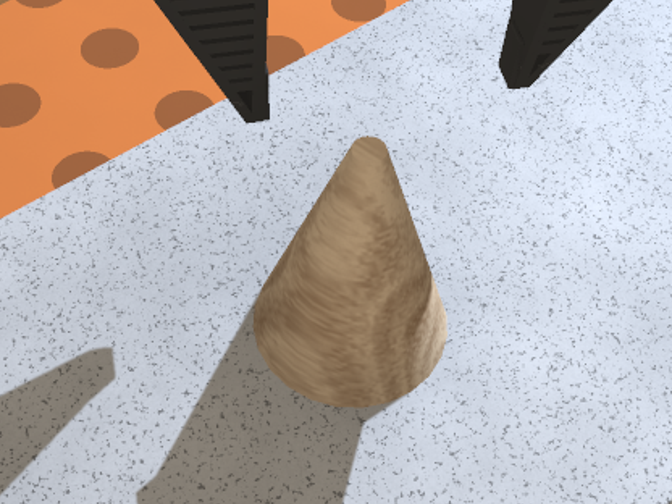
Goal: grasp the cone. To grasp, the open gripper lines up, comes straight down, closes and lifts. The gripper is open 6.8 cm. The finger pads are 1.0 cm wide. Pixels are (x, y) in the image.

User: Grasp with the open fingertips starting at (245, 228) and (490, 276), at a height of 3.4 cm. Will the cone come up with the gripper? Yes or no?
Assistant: Yes
